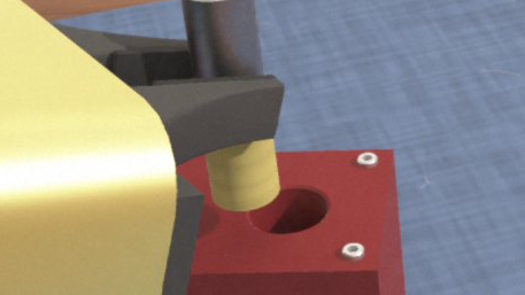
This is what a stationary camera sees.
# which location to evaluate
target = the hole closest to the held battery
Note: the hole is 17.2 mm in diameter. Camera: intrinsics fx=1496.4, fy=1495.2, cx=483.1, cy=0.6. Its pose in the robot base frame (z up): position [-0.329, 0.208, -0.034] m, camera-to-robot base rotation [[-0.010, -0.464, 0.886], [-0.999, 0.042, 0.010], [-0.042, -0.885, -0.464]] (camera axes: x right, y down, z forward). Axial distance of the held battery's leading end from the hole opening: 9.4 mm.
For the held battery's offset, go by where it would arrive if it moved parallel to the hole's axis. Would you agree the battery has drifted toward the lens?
Yes

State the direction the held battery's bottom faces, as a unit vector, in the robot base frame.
[0.00, 0.00, -1.00]

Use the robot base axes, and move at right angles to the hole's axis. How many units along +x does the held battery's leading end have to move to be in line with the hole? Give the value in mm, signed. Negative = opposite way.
7.0

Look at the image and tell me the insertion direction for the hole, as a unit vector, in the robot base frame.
[0.00, 0.00, -1.00]

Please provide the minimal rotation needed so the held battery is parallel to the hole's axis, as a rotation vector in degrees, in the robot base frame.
[0, 0, 0]

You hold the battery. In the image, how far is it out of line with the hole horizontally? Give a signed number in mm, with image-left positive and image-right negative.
+8.5 mm

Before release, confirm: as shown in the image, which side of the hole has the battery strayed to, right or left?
Left
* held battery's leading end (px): (246, 192)
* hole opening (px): (288, 208)
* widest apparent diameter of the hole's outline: 79 px
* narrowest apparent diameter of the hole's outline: 45 px
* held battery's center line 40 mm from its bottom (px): (222, 27)
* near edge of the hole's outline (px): (292, 231)
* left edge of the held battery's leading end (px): (212, 198)
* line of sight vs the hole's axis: 55°
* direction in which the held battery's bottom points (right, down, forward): [0.05, 0.88, 0.46]
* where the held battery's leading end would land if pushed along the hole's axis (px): (251, 229)
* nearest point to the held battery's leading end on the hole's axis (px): (284, 172)
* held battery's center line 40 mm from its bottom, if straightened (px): (222, 27)
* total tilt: 0°
